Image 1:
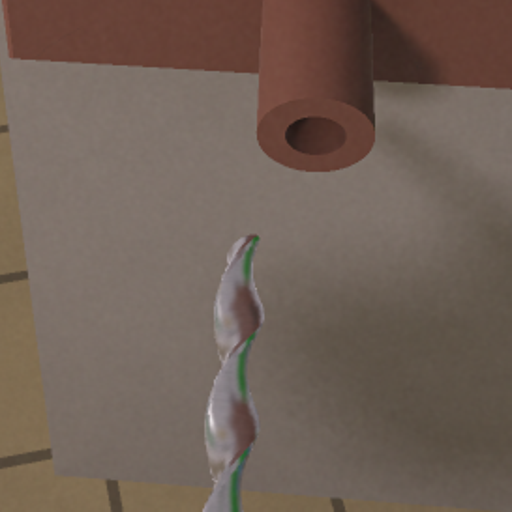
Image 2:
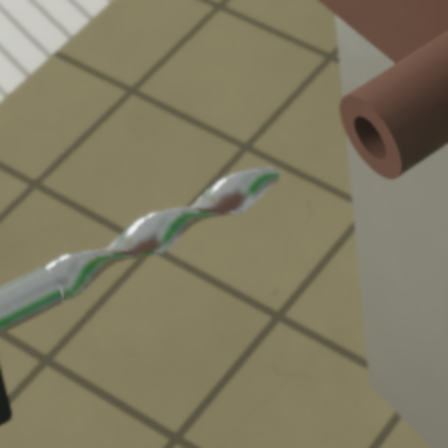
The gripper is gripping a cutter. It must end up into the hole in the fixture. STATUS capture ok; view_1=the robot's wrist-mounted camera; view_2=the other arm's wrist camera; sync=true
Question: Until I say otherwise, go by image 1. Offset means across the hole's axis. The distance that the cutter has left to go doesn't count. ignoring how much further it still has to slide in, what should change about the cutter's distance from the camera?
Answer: make it closer

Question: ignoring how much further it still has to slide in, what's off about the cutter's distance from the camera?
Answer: it's too far

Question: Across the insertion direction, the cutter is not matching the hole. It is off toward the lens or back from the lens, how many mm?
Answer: Back from the lens, 4.5 mm.

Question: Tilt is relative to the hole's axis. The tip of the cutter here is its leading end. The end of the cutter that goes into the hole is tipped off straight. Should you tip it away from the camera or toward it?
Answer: toward

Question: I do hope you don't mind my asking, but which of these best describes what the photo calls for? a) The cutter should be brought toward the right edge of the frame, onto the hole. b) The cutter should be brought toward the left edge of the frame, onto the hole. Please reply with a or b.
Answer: a

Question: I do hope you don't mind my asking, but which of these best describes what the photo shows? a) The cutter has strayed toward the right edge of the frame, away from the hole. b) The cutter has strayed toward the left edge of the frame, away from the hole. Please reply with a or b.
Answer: b

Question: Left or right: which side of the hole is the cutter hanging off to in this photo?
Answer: left
